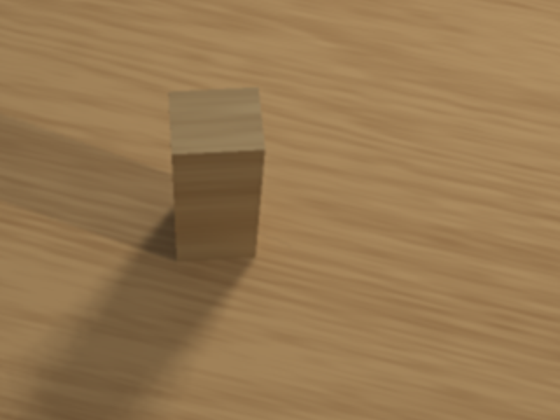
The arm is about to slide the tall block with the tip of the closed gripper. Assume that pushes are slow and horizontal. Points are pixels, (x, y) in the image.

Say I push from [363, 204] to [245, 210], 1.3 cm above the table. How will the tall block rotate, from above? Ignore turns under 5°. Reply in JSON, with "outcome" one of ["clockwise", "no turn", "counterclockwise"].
{"outcome": "no turn"}
